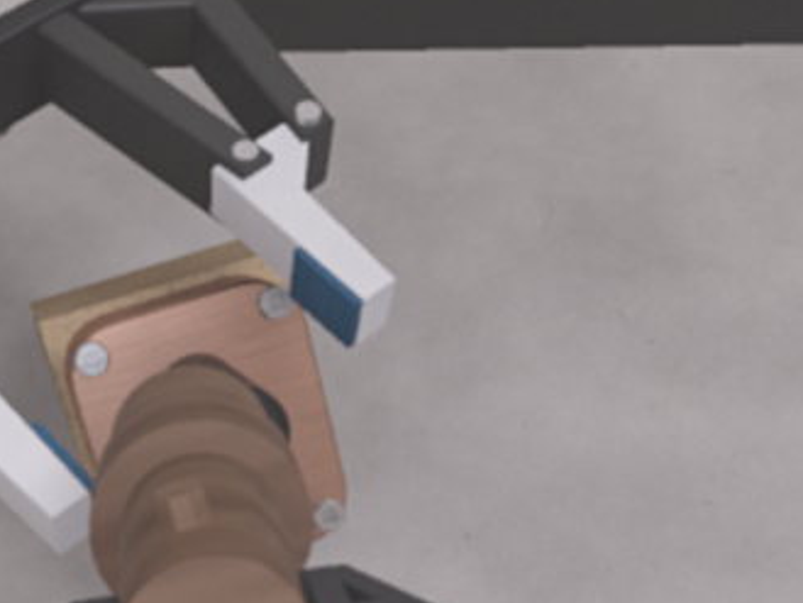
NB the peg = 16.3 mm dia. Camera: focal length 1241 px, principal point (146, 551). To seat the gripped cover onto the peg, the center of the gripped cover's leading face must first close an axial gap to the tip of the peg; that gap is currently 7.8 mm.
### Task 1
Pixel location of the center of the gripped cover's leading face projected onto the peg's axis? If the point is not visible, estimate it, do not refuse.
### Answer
(254, 448)

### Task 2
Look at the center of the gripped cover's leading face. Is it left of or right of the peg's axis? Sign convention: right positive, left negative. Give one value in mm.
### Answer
-10.0

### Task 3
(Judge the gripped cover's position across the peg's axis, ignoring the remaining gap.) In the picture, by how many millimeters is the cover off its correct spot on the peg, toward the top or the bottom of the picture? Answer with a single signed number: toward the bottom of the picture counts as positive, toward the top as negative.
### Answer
-0.8 mm

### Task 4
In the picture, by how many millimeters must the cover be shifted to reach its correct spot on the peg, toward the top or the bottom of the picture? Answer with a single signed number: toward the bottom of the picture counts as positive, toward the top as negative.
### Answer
+0.8 mm

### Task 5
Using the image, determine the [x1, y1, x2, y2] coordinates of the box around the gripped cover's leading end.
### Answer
[110, 365, 270, 520]

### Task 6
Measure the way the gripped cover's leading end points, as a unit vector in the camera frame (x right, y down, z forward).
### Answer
[0.00, -0.35, 0.94]

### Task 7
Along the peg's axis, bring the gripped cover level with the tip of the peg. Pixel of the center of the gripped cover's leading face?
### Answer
(182, 434)

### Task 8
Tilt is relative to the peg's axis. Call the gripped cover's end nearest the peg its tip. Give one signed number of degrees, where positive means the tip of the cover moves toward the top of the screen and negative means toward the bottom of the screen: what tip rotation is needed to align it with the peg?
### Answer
-4

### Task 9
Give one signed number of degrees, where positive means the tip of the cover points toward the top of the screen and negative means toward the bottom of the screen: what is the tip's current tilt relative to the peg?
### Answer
4

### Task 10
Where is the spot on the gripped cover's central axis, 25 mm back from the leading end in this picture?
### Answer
(197, 495)

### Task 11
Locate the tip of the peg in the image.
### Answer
(244, 438)

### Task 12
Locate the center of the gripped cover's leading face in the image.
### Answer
(190, 444)
